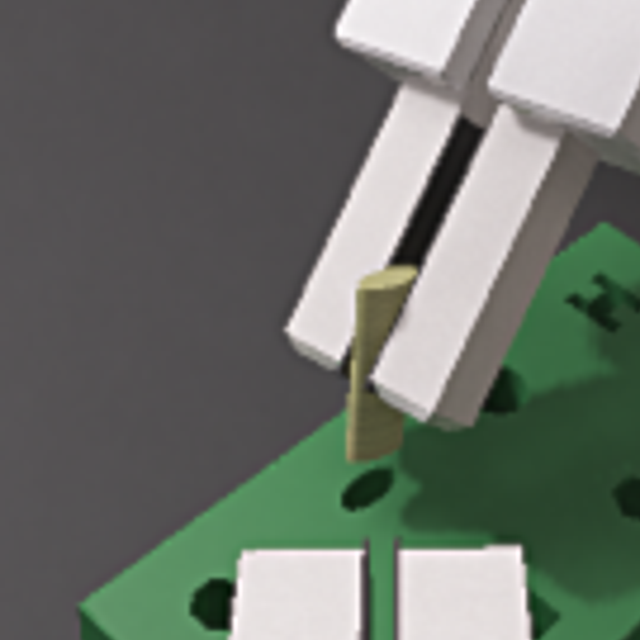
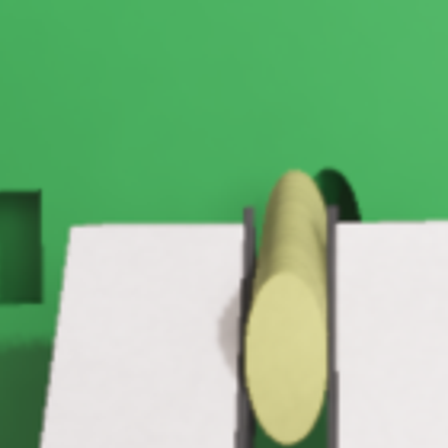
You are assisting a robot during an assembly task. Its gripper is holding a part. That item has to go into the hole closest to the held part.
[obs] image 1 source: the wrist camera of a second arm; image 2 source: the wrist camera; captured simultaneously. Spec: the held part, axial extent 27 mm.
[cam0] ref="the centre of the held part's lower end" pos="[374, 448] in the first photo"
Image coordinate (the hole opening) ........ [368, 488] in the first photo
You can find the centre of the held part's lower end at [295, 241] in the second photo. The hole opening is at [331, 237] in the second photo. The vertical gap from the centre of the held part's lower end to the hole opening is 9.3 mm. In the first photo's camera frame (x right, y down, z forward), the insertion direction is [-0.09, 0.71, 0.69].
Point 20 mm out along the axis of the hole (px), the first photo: [381, 400]
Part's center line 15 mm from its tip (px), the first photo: [381, 355]
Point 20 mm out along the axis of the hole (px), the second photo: [249, 245]
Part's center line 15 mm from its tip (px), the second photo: [290, 301]
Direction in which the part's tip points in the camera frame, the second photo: [0.02, -0.05, 1.00]
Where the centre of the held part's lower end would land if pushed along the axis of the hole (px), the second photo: [331, 237]
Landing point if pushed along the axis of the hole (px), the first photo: [368, 488]
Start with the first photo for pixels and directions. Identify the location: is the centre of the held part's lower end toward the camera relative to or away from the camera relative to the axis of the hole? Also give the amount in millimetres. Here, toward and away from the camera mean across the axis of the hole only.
0 mm
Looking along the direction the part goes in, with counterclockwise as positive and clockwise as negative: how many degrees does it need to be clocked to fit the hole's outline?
3°
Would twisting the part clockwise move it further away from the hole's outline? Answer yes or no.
Yes
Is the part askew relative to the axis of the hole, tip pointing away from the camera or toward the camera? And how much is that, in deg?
Toward, 20°
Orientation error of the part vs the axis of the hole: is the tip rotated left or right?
Right
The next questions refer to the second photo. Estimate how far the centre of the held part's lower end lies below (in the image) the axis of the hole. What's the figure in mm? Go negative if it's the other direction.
0
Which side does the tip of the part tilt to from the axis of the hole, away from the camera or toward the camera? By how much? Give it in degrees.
Away, 14°
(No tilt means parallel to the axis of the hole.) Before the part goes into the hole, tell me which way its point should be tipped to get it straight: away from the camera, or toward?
Toward
